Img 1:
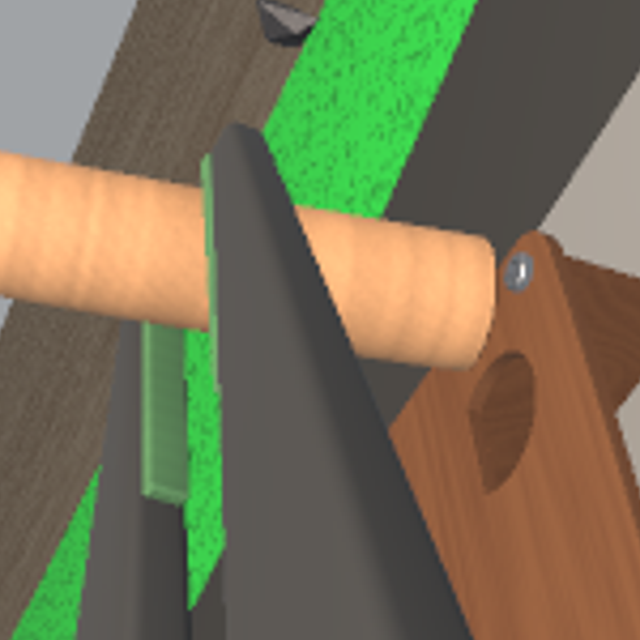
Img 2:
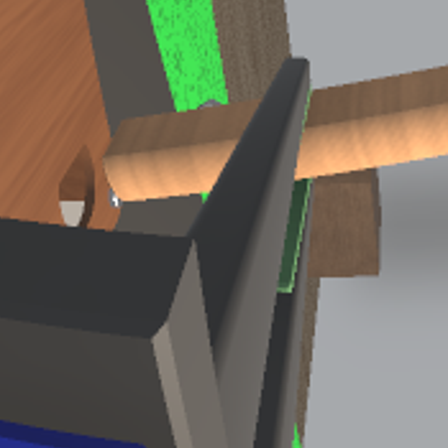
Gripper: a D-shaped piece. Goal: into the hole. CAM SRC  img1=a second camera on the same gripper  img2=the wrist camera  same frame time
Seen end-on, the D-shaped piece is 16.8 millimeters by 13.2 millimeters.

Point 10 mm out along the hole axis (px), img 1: (420, 403)
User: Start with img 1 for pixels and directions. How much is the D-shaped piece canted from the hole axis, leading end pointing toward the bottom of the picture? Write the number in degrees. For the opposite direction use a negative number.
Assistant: -7
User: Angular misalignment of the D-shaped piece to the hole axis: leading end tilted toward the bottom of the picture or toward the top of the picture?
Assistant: Up
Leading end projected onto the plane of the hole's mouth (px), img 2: (107, 158)
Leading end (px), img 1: (472, 305)
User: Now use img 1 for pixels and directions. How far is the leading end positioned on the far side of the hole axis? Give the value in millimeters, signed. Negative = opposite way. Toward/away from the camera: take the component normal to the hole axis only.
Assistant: +10
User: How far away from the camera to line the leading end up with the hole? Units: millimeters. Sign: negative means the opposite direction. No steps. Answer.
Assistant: -10
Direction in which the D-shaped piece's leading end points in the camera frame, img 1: [0.98, 0.19, 0.10]
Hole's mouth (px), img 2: (77, 186)
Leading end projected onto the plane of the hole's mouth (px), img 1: (489, 310)
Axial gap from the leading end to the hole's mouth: 2 mm
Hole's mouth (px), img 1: (496, 422)
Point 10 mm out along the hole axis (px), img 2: (130, 188)
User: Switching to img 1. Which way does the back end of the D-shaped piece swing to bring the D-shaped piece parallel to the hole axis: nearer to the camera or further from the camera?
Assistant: Nearer
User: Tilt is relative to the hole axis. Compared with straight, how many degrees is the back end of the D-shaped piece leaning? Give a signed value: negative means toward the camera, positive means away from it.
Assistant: +6°
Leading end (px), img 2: (119, 158)
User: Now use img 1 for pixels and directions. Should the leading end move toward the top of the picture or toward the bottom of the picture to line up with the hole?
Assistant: Down
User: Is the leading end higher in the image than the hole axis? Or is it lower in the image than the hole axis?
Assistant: Higher
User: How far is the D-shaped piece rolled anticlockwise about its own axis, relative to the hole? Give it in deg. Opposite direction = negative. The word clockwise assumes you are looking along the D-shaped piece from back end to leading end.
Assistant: +1
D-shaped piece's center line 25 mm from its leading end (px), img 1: (272, 273)
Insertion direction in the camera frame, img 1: [0.93, 0.31, 0.18]
